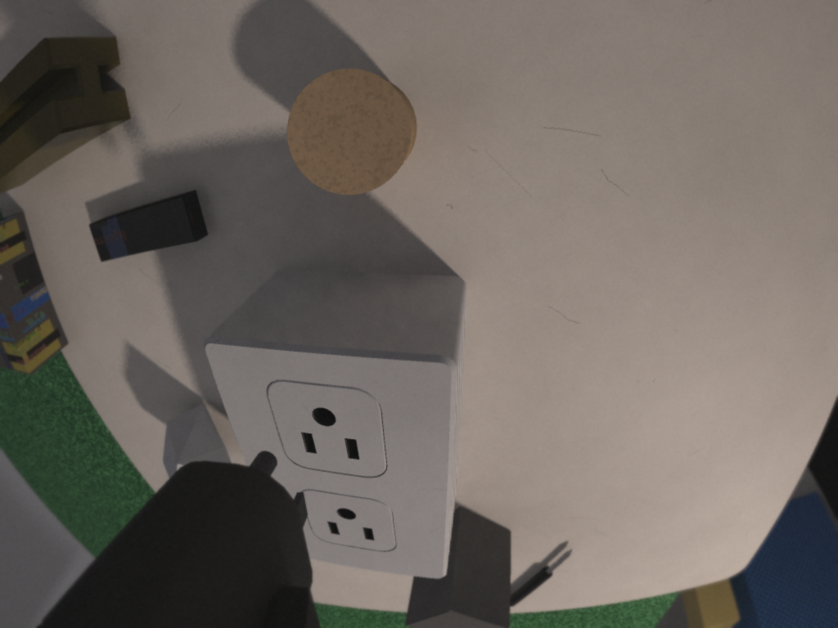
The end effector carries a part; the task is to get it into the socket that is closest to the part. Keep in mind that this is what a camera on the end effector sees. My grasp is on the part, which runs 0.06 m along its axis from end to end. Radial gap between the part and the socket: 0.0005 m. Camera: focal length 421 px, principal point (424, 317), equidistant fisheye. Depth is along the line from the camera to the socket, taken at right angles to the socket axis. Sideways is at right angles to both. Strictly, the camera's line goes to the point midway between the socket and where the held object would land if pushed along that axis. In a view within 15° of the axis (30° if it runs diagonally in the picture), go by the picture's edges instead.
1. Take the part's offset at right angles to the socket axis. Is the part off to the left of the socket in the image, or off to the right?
It's off to the left.
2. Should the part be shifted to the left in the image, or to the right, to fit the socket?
It should be shifted to the right.
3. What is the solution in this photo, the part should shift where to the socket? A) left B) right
B
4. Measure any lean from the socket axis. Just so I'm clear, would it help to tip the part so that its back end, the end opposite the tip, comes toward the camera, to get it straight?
No
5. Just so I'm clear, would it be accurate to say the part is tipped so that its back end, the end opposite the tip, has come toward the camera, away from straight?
Yes
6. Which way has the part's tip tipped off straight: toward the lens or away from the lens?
Away from the lens, by 20°.
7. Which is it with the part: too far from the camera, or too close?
Too close to the camera, 4.9 mm.
